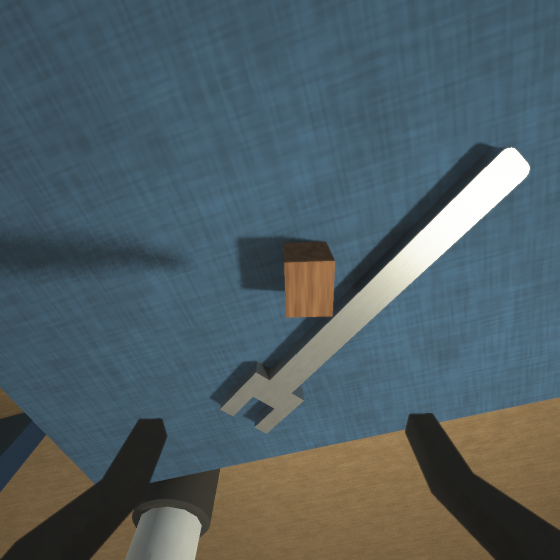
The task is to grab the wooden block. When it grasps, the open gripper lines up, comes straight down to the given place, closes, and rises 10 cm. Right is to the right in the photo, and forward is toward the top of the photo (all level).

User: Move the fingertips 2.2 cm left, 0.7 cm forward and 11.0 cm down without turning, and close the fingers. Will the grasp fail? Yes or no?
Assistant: Yes

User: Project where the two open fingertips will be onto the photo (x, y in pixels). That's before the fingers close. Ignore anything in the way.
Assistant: [187, 281] and [313, 278]

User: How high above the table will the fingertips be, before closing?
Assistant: 2.0 cm
